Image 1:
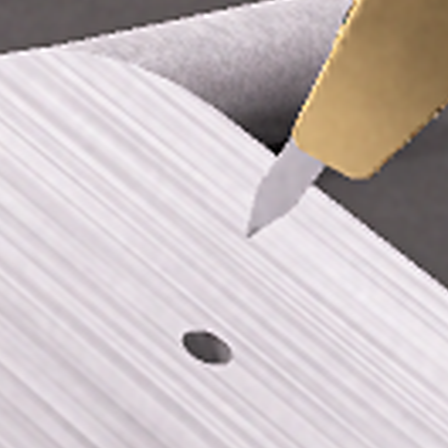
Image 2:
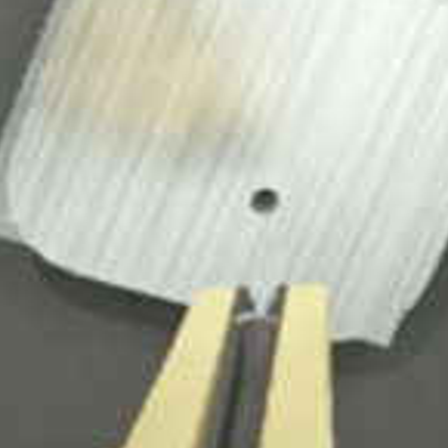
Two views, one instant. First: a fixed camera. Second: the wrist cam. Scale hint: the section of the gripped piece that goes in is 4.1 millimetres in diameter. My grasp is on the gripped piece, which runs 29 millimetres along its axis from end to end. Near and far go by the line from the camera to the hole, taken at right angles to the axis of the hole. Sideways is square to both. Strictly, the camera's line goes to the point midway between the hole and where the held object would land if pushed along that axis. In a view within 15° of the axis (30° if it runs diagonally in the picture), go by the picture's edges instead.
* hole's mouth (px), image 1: (207, 347)
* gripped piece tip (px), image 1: (248, 235)
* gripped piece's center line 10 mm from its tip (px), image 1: (295, 170)
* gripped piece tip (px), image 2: (277, 226)
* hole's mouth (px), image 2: (265, 201)
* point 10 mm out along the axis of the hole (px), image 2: (270, 226)
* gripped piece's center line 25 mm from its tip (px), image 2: (260, 323)
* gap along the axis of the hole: 13.0 mm
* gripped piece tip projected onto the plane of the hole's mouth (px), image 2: (269, 193)
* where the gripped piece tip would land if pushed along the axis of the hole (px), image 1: (195, 336)

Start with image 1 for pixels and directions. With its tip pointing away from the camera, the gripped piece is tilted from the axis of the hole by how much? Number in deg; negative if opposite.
12

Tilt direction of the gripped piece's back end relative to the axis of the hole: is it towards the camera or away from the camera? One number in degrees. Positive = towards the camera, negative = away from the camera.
12

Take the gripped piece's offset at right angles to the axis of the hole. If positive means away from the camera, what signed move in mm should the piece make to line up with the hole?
-0.9 mm
